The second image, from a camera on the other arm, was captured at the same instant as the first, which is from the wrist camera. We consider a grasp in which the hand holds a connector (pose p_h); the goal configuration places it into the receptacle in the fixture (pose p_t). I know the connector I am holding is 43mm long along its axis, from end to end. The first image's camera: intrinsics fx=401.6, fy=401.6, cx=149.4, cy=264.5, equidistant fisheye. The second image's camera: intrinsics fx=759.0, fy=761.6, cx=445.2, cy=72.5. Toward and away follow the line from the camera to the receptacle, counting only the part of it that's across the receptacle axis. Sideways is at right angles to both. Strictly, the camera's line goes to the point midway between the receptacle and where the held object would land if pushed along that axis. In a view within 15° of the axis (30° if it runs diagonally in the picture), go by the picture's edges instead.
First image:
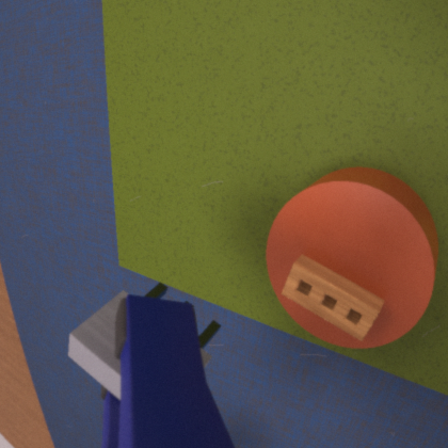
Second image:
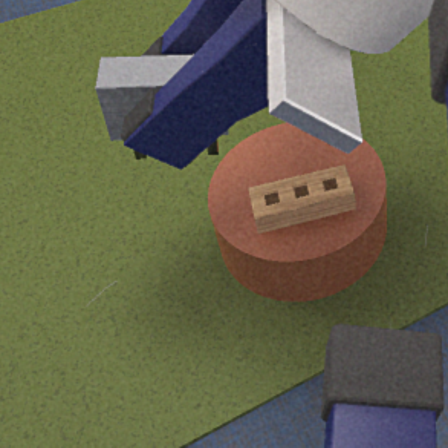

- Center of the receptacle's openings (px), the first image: (328, 303)
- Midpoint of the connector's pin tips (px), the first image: (189, 306)
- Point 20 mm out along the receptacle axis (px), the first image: (311, 328)
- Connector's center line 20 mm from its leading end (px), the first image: (156, 339)
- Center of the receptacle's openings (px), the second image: (301, 190)
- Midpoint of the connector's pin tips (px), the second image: (178, 152)
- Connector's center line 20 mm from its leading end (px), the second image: (170, 116)
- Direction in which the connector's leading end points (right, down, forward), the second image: [-0.13, 0.68, 0.72]
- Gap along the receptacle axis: 41.3 mm
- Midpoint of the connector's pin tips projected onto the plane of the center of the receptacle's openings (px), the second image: (199, 222)
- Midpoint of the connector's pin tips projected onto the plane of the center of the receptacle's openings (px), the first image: (244, 262)

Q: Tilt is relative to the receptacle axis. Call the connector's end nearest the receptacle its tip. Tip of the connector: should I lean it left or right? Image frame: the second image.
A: Right.

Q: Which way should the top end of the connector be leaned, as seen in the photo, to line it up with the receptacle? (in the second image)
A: Left

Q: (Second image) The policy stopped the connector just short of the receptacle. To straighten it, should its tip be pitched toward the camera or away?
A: Its tip should be pitched toward the camera.

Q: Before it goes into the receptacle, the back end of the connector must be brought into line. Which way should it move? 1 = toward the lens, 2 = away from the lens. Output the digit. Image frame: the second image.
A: 2

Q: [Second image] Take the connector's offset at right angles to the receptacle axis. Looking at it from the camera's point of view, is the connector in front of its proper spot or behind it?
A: front

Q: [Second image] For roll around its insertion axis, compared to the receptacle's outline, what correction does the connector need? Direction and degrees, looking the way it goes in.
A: Counterclockwise 9°
